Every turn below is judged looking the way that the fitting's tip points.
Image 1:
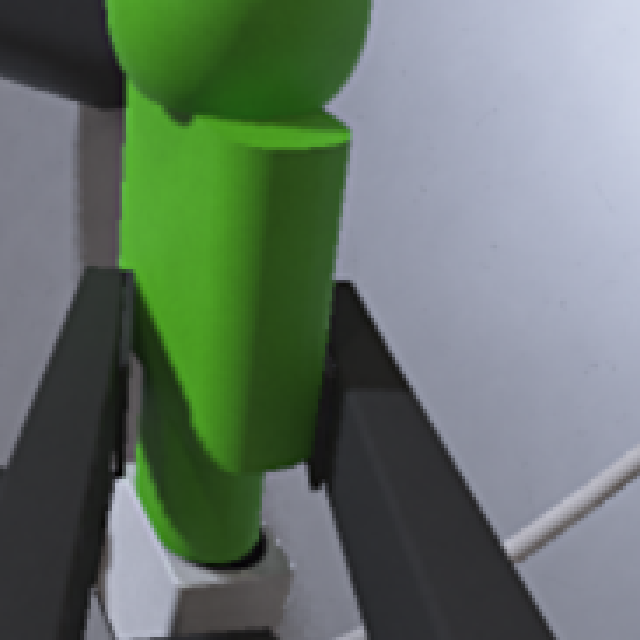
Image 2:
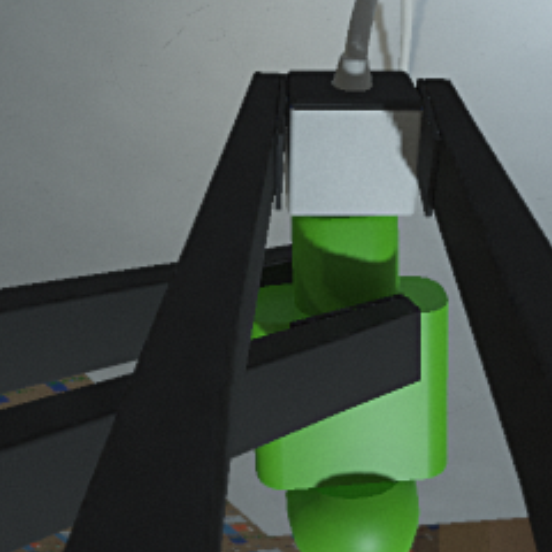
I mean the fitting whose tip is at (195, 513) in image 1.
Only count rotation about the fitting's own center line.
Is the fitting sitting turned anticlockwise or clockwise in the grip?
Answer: Anticlockwise
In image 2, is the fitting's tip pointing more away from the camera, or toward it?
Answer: Toward
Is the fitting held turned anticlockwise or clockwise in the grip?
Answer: Anticlockwise
